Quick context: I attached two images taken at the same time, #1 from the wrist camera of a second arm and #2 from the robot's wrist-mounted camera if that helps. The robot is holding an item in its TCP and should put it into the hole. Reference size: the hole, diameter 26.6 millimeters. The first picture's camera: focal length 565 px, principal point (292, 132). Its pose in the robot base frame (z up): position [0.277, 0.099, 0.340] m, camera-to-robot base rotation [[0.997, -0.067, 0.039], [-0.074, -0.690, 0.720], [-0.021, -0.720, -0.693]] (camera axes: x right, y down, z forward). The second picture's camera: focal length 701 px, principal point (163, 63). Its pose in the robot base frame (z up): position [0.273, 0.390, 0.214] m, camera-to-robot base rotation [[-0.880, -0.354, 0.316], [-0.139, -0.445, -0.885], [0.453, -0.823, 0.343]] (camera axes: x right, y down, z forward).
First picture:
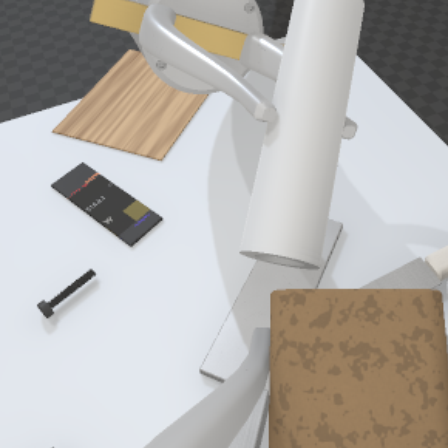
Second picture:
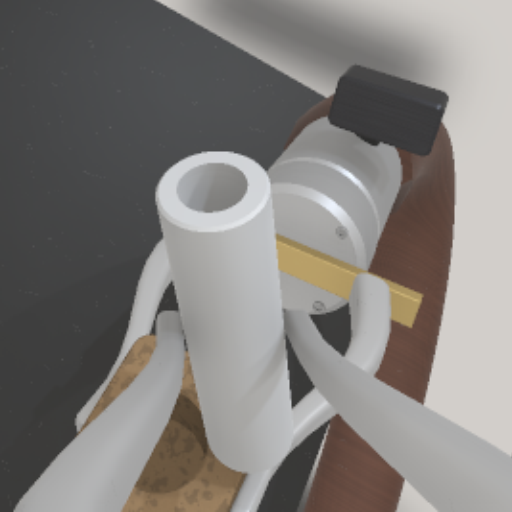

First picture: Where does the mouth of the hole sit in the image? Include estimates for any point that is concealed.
(355, 298)

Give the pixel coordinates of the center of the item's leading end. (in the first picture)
(279, 260)

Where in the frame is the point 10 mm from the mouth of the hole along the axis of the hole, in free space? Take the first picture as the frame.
(354, 262)

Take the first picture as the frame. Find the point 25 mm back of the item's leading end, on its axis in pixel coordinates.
(296, 173)

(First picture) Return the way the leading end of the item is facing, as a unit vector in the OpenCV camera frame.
[-0.19, 0.93, -0.33]

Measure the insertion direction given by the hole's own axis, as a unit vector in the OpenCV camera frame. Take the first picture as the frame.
[0.00, 0.93, -0.36]

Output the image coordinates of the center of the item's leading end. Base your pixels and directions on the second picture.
(249, 428)

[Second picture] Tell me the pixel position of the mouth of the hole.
(158, 435)

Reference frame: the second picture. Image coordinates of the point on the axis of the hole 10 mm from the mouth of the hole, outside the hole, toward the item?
(158, 418)

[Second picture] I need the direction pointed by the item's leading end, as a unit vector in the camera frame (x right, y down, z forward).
[0.15, 0.83, 0.53]

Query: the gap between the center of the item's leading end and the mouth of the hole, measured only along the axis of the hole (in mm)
9

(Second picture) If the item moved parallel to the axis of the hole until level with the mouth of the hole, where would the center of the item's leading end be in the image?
(246, 443)

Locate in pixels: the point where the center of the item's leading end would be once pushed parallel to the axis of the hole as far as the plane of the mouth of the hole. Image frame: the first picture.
(279, 294)

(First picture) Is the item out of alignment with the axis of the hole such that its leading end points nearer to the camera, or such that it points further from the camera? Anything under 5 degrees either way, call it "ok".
ok

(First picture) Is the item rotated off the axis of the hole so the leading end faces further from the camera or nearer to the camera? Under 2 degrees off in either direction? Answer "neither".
neither

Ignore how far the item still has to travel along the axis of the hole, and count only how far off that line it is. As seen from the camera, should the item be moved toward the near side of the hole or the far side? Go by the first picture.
far

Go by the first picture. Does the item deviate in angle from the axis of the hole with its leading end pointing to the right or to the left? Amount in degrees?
11 degrees left

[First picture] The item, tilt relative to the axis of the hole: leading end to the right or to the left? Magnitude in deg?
11 degrees left
